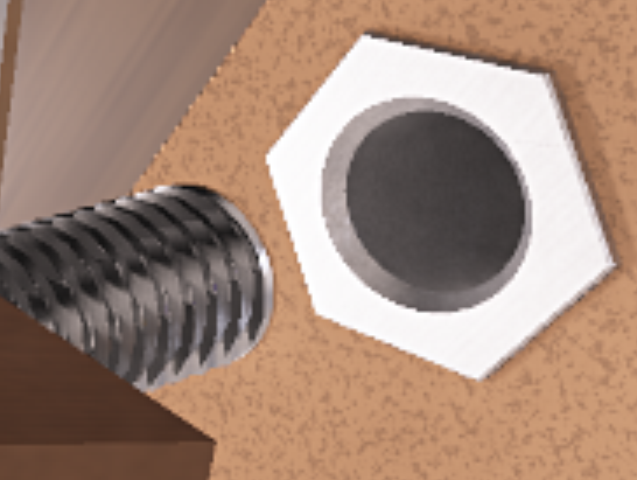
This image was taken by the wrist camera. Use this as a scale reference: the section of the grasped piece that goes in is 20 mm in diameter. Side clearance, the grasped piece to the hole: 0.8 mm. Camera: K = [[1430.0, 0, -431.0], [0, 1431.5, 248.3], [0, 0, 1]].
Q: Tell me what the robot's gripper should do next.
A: Shift the grasped piece 2.3 mm away from the camera. Then slide it straight in.
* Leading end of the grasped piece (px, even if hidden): [200, 272]
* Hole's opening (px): [418, 205]
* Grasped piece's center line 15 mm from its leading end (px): [92, 305]
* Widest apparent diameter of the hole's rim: 192 px
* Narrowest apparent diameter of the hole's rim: 168 px
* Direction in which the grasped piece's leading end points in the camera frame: [0.89, -0.21, 0.40]
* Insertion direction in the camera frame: [0.89, -0.22, 0.39]
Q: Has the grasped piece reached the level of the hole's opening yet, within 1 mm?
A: No
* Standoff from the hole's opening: 37.4 mm
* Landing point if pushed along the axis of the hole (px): [435, 198]
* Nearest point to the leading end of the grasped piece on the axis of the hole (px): [185, 279]
